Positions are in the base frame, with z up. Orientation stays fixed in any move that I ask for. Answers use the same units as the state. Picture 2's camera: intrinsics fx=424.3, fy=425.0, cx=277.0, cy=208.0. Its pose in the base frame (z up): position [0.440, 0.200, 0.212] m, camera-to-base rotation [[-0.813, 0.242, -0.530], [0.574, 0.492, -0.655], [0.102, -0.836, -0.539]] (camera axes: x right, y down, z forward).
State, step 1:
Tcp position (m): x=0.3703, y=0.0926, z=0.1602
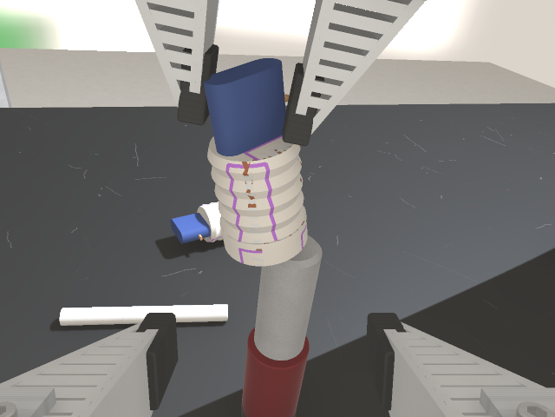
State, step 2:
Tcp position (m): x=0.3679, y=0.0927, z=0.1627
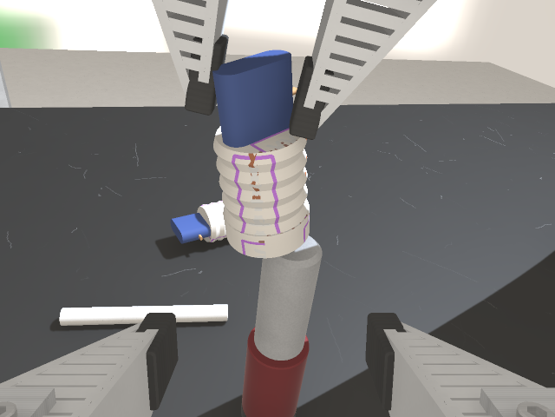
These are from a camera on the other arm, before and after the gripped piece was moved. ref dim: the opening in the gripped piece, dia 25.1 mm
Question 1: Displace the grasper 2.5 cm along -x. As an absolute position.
x=0.3429, y=0.0927, z=0.1627
